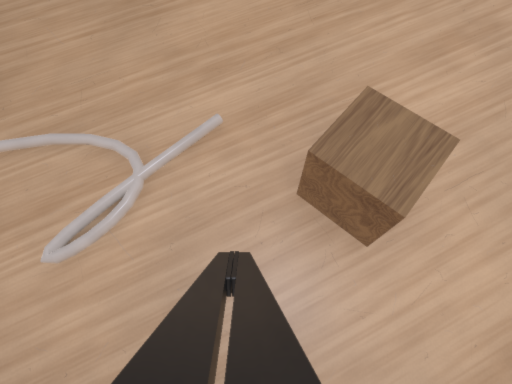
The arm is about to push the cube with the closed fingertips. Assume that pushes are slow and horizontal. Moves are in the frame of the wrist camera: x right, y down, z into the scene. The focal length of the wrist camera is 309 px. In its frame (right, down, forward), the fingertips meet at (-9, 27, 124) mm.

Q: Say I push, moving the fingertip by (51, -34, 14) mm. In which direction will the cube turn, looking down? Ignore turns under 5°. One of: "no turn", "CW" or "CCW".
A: no turn

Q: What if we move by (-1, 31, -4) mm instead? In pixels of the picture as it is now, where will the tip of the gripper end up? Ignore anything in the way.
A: (231, 342)

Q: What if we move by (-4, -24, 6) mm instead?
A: (226, 198)

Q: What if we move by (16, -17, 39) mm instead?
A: (270, 211)
